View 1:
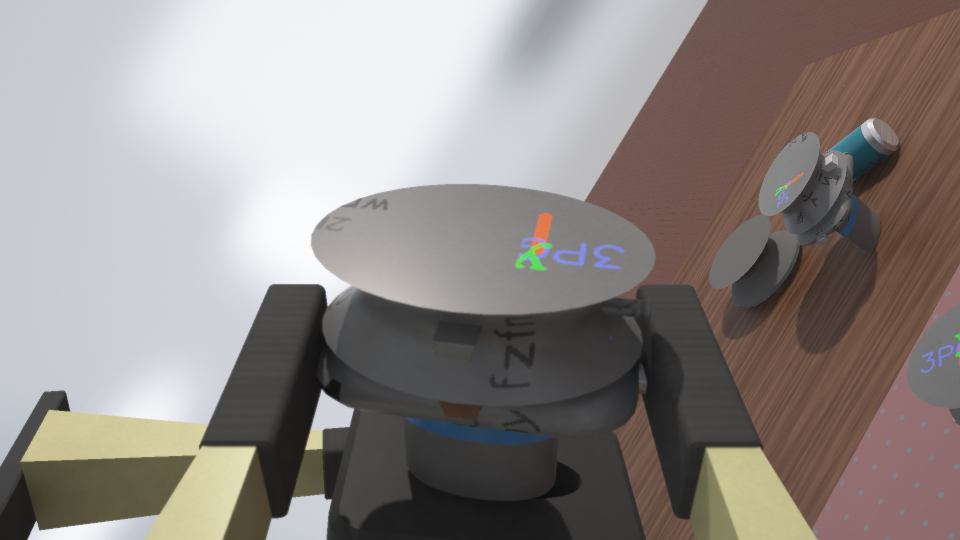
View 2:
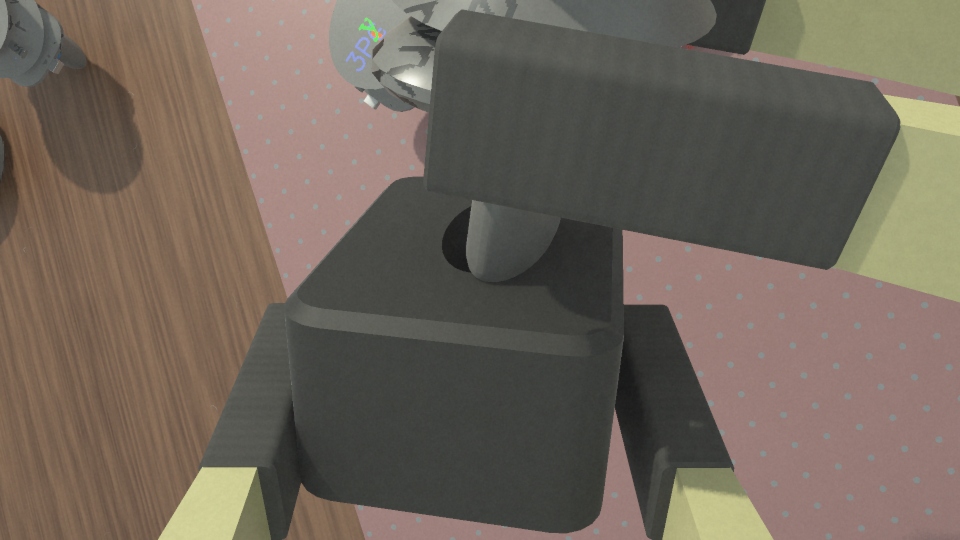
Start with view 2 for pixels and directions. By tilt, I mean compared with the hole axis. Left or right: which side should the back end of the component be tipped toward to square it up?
Left
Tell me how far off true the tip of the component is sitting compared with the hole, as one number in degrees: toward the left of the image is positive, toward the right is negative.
6°
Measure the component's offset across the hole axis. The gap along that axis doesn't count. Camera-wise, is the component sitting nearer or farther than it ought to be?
nearer
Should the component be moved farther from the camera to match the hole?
Yes
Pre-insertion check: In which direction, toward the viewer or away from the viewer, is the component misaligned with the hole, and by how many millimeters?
Toward the viewer, 6.2 mm
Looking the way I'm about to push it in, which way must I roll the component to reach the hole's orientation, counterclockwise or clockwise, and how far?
Counterclockwise, 11°.
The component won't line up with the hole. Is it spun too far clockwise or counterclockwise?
It's spun 11° too far clockwise.
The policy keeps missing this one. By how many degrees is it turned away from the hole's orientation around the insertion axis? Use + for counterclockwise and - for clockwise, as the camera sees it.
-11°
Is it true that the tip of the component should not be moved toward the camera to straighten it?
No
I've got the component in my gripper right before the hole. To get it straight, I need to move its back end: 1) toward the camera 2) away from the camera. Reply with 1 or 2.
2
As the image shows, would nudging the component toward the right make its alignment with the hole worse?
Yes
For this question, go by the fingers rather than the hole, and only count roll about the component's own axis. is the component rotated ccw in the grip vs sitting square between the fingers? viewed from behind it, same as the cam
no
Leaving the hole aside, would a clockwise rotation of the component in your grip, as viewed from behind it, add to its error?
Yes
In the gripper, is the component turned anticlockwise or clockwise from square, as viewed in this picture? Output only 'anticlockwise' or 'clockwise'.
clockwise
